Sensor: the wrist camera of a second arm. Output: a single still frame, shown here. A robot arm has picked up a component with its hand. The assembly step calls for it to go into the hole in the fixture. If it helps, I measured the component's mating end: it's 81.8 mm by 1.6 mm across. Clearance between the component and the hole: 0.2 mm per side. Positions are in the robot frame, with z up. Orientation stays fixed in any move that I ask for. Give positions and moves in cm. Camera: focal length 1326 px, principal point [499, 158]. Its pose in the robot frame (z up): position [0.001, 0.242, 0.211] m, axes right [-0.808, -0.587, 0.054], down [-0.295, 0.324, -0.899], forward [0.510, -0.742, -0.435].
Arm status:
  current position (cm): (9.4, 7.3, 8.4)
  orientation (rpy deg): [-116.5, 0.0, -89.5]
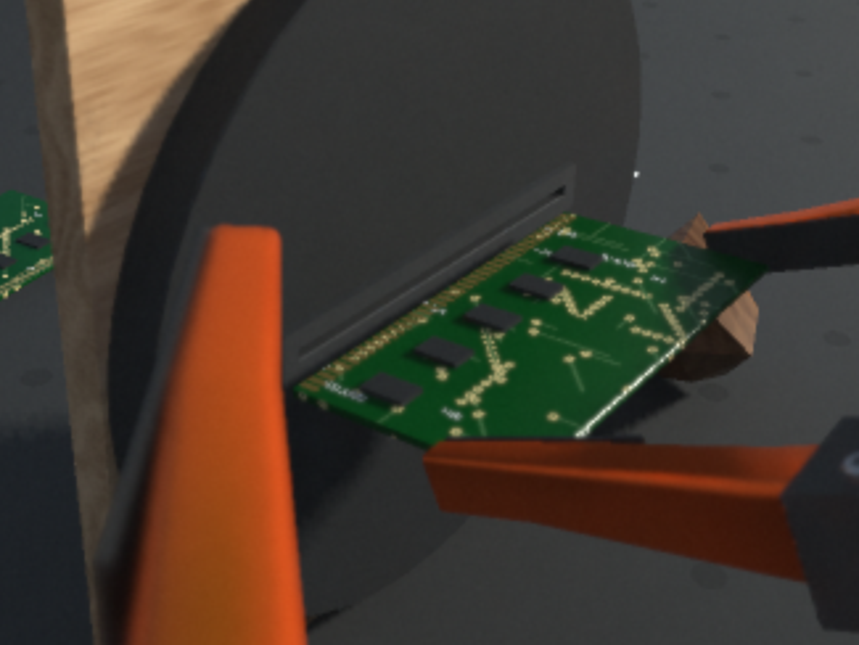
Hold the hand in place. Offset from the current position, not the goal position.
(0.0, 0.0, 0.0)

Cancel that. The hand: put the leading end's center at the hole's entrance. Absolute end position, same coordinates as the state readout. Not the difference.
(10.1, 6.3, 8.3)
